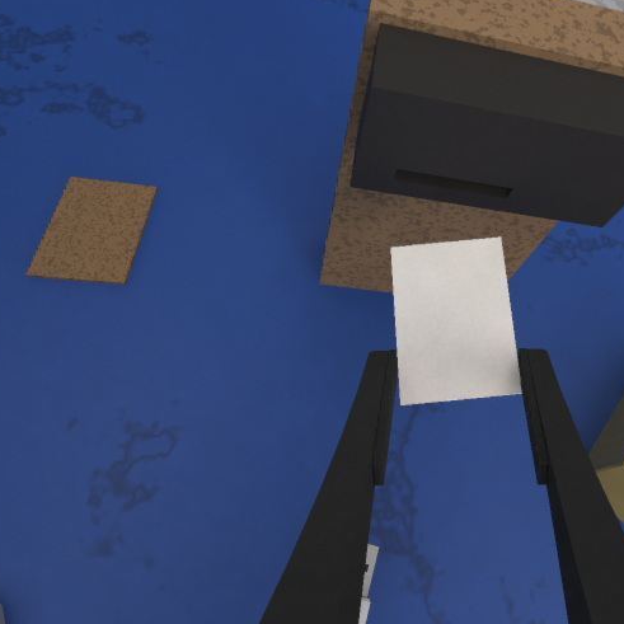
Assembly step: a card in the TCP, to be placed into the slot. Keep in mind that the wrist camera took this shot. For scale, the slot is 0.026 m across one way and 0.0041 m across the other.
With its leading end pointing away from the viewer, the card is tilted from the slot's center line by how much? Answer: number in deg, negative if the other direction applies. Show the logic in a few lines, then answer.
If it were straight, the card would be seen about 61° from end-on
It's seen about 76° from end-on
Its tail end leans 76 - 61 = 15° away from the viewer, so its leading end points toward the viewer
Final answer: -15
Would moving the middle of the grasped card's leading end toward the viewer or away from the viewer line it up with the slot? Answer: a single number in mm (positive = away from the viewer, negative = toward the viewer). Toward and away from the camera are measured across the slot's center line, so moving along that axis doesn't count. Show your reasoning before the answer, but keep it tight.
Leading end at (445, 242), slot at (453, 184)
Gap along the axis ≈ 10.3 mm
Pushed straight in, it lands at (446, 203)
Its miss has a component of 19.2 px away from the viewer
Scale that way ≈ 2.53 px/mm
Offset = 19.2 / 2.53 = 7.6 mm
Final answer: -7.6
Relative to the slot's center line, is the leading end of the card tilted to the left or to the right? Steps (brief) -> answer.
Leading end at (445, 242)
30 mm back along its center line: (460, 388)
If it were straight, that would be at (443, 383)
The difference has a component of 16.7 px to the right
At about 5.19 px/mm, that's 16.7 / 5.19 = 3.2 mm
Its tail end leans asin(3.2 / 30) = 6° that way, so its leading end points to the left
Final answer: Left
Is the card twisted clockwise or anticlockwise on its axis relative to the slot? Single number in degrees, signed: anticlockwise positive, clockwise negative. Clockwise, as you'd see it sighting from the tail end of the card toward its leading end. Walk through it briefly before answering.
Across its leading end, its midline runs from (391, 247) to (500, 237)
Matched to the slot, that would run from (391, 243) to (497, 241)
So it's rolled about 17° anticlockwise
Final answer: 17
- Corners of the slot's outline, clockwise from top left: (397, 168), (513, 188), (506, 198), (393, 179)
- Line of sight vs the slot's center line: 55 degrees
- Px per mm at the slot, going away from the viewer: 2.7
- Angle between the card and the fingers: 48 degrees
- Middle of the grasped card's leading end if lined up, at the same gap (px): (453, 224)
